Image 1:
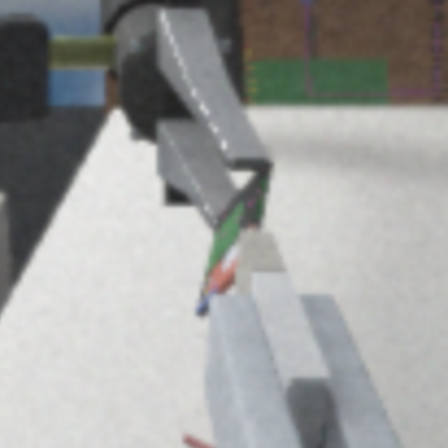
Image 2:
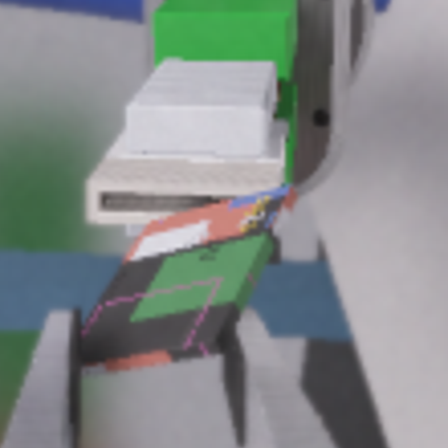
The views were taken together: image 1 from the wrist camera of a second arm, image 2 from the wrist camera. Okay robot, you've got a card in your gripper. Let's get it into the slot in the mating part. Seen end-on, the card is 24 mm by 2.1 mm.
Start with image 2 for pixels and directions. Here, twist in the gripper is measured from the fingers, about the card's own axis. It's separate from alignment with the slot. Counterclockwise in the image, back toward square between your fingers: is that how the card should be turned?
No
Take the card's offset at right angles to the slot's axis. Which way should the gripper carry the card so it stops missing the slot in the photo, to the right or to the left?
It should carry it to the left.
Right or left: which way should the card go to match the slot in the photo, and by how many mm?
Left, 5.7 mm
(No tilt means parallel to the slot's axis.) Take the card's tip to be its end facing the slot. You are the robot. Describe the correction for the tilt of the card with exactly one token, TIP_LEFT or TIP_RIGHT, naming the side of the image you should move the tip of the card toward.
TIP_LEFT
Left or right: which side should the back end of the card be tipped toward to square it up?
Right
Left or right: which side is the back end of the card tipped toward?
Left
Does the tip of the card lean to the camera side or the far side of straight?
It leans to the camera side, by 22°.
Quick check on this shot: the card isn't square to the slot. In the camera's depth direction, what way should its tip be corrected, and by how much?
Away from the camera, 22°
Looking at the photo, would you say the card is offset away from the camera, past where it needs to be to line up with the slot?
No
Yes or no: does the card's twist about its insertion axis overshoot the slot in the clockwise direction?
No
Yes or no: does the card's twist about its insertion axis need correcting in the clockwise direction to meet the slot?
Yes
